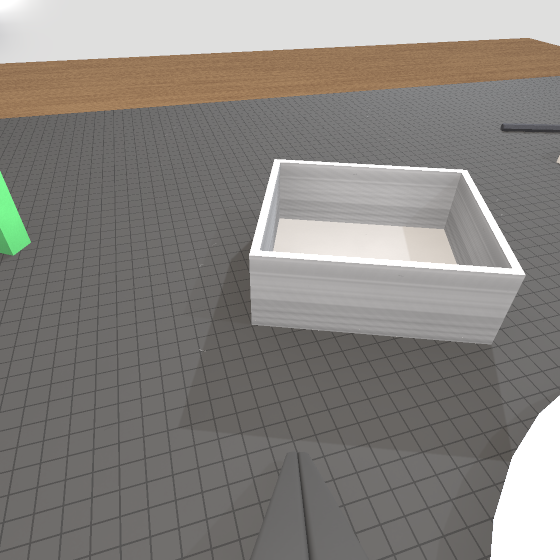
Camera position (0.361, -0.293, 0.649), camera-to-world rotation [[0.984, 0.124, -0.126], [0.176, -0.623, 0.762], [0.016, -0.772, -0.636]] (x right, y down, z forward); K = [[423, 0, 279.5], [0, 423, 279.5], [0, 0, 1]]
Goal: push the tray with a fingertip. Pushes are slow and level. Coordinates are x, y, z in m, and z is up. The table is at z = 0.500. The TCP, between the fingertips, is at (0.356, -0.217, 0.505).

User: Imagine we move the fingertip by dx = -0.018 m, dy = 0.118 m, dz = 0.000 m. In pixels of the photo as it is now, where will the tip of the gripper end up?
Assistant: (296, 258)

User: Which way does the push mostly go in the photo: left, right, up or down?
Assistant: up

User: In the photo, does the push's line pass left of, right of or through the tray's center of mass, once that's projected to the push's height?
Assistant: Left of it

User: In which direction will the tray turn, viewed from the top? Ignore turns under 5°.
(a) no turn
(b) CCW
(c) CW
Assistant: c

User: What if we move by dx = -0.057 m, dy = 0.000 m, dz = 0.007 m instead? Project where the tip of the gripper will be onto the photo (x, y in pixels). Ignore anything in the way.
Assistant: (143, 419)

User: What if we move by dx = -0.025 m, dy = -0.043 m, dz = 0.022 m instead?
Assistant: (179, 558)
